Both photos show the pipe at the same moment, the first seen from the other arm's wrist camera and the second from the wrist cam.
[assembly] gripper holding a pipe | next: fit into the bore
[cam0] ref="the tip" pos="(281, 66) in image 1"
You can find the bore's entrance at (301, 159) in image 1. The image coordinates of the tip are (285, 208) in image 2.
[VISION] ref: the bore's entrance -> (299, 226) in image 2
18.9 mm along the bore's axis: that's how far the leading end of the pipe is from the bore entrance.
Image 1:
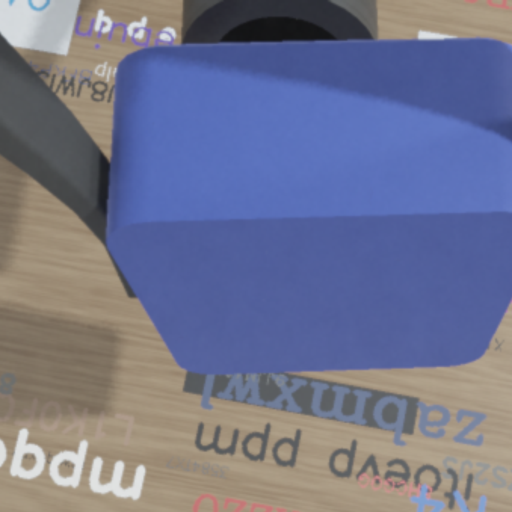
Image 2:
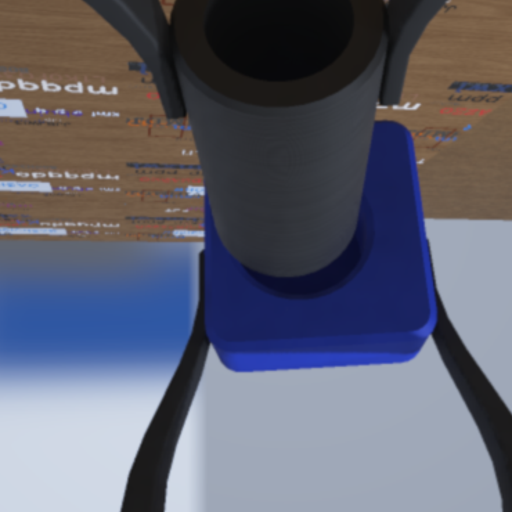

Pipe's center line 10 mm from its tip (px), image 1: (281, 23)
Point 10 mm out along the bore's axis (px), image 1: (300, 113)
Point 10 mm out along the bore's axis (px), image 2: (298, 213)
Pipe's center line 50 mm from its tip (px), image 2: (281, 103)
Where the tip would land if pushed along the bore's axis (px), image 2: (287, 235)
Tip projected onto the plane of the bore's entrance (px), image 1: (282, 153)

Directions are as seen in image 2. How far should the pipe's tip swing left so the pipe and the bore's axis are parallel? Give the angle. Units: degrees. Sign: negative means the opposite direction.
-1

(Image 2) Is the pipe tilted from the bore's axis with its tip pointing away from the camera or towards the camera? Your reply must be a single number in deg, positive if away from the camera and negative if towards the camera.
-2

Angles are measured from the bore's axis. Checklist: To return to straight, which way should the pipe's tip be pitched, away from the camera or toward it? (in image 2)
The tip should be pitched 2° away from the camera.

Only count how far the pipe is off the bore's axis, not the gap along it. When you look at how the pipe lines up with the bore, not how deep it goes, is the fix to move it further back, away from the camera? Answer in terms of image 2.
Yes

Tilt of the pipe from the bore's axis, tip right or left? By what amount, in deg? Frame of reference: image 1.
Left, 1 degree

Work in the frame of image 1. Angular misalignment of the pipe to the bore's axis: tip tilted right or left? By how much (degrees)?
Left, 1 degree
